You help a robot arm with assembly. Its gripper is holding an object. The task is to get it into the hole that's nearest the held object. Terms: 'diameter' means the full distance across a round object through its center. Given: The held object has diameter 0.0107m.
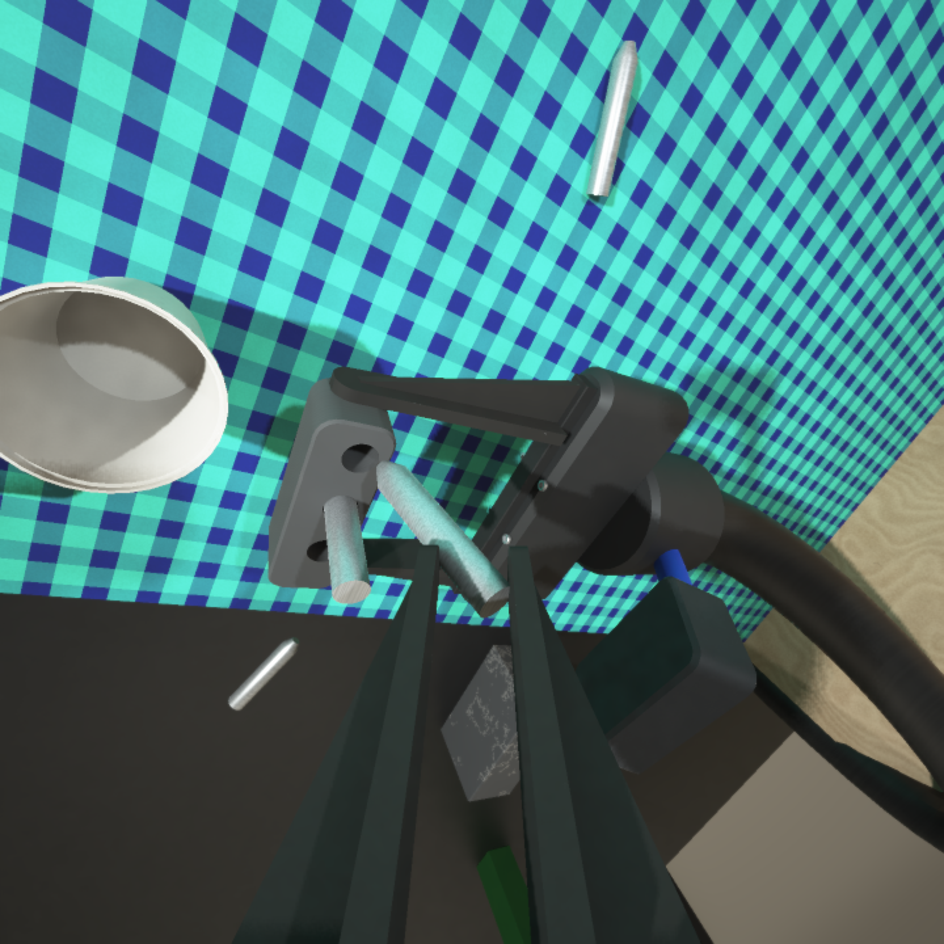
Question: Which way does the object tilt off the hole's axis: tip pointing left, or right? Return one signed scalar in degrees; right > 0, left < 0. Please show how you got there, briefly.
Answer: Tip at (383, 466)
50 mm back along its center line: (479, 582)
If it were straight, that would be at (415, 600)
The difference has a component of 68.8 px right
At about 4.07 px/mm, that's 68.8 / 4.07 = 16.9 mm
Its tail end leans asin(16.9 / 50) = 20° that way, so its tip points left
Final answer: -20
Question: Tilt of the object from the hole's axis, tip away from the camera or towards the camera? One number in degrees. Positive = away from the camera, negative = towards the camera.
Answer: -5
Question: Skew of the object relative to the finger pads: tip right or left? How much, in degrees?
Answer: Left, 37 degrees
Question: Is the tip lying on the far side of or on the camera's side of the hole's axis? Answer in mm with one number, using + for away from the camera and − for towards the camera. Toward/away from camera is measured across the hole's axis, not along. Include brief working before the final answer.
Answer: Tip at (383, 466), hole at (360, 458)
Gap along the axis ≈ 3.7 mm
Pushed straight in, it lands at (381, 459)
Its miss has a component of 4.8 px away from the camera
Scale that way ≈ 2.46 px/mm
Offset = 4.8 / 2.46 = 2.0 mm
Final answer: 2.0
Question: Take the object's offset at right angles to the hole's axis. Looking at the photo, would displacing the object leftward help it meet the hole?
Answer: Yes
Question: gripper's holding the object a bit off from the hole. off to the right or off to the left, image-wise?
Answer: to the right
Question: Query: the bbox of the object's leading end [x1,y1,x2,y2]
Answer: [376, 460, 390, 473]
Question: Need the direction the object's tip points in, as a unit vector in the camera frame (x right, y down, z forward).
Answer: [-0.59, -0.59, 0.55]
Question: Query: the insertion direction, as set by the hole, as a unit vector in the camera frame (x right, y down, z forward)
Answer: [-0.28, -0.64, 0.71]
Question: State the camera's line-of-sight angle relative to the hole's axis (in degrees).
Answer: 39 degrees
